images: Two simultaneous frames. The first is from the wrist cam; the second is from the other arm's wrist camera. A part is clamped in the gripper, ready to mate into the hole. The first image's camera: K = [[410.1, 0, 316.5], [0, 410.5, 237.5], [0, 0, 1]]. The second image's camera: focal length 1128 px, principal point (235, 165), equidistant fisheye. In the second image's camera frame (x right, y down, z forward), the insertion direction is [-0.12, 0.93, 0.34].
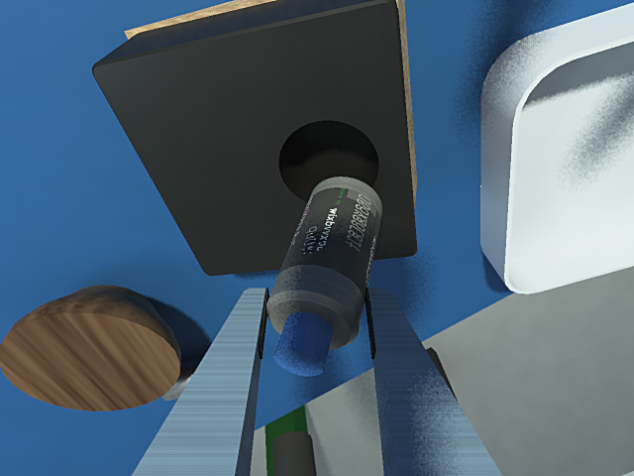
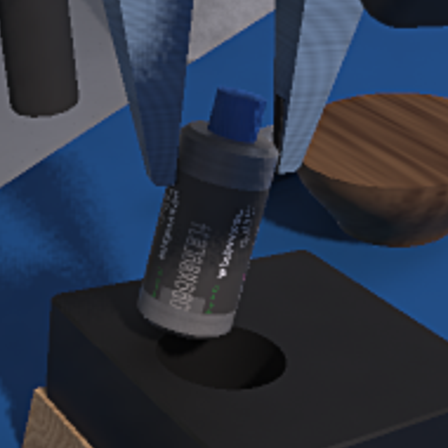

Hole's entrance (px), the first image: (328, 167)
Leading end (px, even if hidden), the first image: (346, 203)
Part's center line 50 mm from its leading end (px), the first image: (316, 304)
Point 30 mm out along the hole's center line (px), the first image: (323, 216)
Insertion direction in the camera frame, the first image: [0.08, -0.66, 0.75]
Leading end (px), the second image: (182, 320)
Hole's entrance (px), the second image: (221, 355)
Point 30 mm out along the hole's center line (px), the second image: (234, 262)
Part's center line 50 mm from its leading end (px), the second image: (224, 162)
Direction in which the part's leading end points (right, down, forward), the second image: [-0.25, 0.94, 0.23]
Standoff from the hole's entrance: 0.0049 m
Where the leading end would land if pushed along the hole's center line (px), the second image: (181, 335)
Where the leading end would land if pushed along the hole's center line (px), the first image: (346, 196)
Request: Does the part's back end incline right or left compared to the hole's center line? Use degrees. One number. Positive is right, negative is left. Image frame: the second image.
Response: 7
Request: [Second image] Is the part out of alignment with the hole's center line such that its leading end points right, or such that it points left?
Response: Left
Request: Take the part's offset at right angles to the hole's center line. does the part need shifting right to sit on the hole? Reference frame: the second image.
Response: yes
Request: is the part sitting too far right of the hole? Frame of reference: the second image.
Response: no
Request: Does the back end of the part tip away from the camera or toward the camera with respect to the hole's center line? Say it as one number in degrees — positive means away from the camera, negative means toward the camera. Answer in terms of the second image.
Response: 6
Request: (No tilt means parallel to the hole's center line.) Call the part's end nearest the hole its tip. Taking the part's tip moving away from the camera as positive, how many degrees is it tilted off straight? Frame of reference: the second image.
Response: -6°
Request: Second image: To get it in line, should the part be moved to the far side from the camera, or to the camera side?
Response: To the camera side, 8.9 mm.
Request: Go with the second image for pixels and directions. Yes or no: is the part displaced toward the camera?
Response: No
